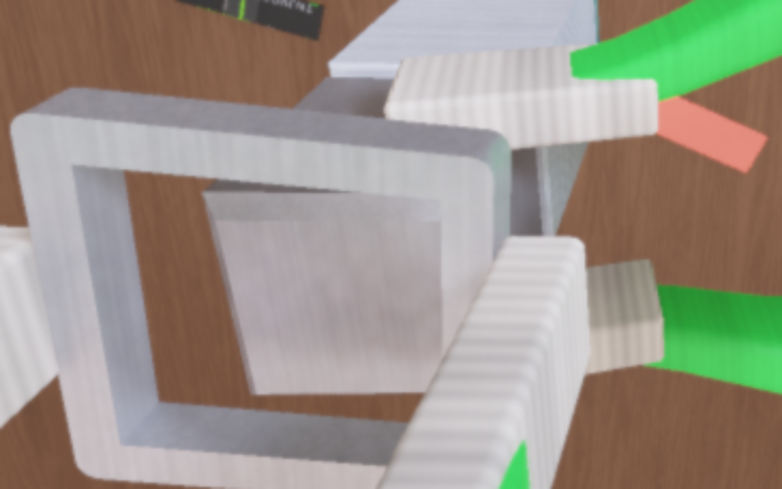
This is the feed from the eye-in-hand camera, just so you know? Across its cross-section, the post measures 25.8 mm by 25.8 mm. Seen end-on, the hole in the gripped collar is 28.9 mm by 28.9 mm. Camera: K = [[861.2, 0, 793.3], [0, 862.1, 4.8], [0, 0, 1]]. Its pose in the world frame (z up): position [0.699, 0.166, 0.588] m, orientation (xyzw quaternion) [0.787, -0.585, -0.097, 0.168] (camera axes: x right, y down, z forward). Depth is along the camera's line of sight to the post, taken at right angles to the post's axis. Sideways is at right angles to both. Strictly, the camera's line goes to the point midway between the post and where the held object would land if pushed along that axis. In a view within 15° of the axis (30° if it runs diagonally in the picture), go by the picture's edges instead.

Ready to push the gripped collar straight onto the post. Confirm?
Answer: No. Swing the gripped collar's back end 2.2° right, pivoting on its leading end. Roll it 5.2° counterclockwise, as seen from its back end. Shift the gripped collar 0.44 cm right and 0.79 cm away from the camera. Then slide it straight on.
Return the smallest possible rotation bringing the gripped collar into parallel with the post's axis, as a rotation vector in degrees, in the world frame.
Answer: [2, -1, 0]
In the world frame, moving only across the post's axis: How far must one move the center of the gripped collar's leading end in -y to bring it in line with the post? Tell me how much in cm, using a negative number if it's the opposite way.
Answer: +0.14
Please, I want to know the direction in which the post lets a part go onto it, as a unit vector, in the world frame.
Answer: [-0.03, -0.01, -1.00]
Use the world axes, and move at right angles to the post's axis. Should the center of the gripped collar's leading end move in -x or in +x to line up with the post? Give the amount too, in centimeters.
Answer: 0.89 cm -x
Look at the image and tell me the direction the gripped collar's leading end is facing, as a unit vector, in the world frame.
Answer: [-0.04, -0.05, -1.00]
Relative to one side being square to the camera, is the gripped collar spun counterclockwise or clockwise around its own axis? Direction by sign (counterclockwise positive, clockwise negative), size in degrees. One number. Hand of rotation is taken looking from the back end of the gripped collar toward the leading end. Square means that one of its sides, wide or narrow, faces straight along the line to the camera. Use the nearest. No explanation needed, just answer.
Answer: +34.0
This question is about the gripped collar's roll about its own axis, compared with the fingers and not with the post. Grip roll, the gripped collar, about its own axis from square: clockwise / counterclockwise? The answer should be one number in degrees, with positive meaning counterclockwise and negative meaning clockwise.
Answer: -5.2
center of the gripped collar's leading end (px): [302, 291]
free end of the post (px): [345, 310]
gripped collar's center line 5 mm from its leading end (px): [272, 328]
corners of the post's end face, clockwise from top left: [215, 221], [441, 221], [463, 392], [256, 394]
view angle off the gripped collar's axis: 45.4°
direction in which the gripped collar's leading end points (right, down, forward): [-0.01, -0.33, 0.94]
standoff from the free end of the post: 0.81 cm
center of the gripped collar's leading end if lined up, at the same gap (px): [307, 369]
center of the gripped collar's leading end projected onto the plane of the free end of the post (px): [342, 237]
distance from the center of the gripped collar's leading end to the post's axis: 0.90 cm
